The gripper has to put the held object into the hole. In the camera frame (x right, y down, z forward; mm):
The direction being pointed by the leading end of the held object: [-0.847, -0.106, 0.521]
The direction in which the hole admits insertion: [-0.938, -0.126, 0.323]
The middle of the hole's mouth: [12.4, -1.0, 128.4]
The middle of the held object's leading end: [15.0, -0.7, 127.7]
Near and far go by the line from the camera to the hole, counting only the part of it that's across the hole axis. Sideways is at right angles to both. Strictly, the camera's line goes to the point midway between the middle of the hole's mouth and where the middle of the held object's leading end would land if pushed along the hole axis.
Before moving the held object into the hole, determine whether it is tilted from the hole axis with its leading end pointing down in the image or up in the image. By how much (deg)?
0.7° down
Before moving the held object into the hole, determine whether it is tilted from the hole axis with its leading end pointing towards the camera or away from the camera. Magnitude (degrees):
12.5° away
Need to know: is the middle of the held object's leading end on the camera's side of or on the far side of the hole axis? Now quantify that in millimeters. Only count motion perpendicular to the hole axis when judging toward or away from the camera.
0 mm
